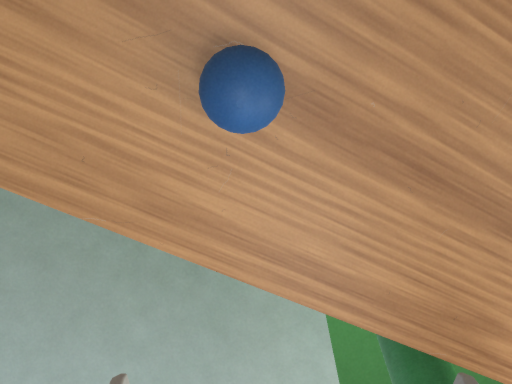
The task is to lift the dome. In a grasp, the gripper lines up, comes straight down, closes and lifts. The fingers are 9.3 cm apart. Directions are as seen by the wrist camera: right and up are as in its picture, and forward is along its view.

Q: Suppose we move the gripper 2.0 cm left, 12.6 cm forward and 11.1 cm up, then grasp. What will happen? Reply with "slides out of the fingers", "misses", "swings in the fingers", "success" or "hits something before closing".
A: slides out of the fingers
